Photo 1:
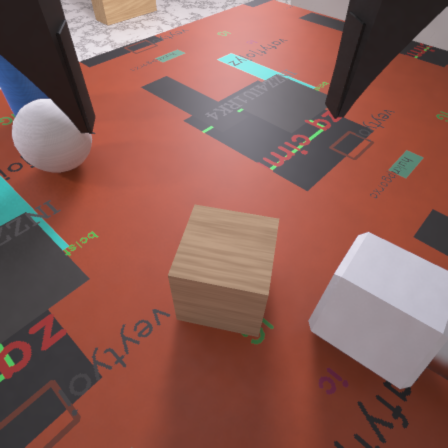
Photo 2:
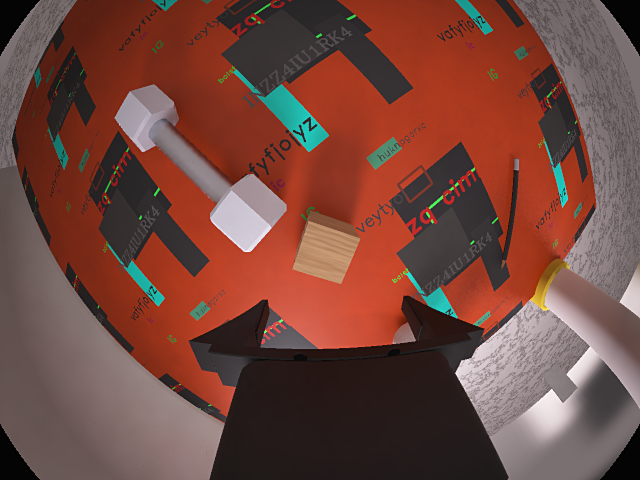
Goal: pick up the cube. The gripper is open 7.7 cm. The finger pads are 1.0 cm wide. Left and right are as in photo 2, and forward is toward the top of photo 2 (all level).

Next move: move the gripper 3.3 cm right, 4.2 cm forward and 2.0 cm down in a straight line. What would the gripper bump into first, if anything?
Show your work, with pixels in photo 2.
Path of the gripper's tip: (336, 306) to (392, 224)
Height above the table: 10.0 cm to 7.9 cm
Nothing is in the way.
Answer: Nothing
